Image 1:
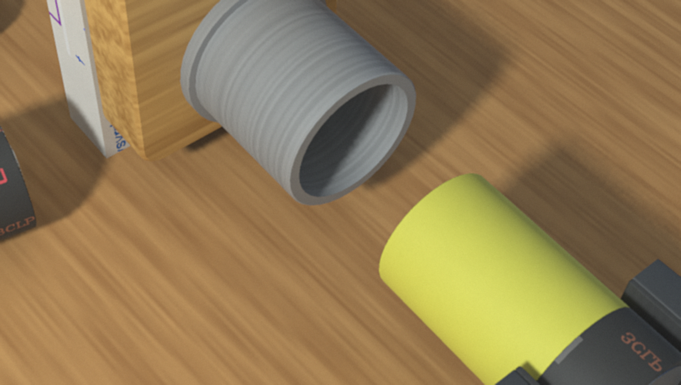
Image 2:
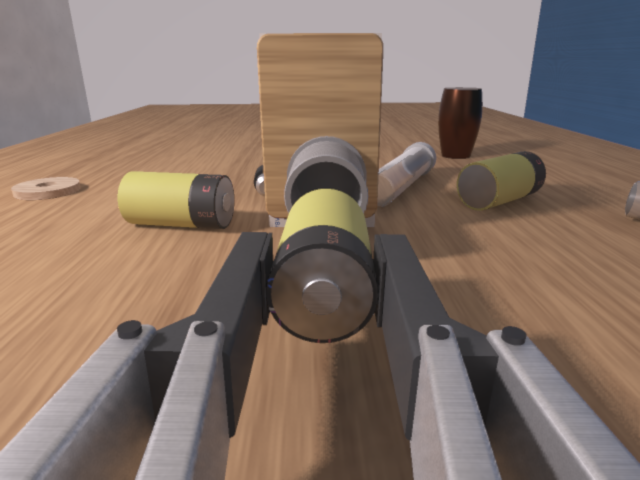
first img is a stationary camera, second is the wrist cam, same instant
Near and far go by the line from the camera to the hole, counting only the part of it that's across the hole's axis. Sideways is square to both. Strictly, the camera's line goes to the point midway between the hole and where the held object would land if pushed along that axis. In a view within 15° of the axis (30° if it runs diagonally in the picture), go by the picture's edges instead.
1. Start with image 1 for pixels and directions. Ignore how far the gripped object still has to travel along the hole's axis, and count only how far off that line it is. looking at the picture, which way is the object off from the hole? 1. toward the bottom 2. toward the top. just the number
1
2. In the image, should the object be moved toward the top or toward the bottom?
Top
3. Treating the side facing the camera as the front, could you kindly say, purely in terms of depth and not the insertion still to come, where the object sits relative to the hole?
Behind it
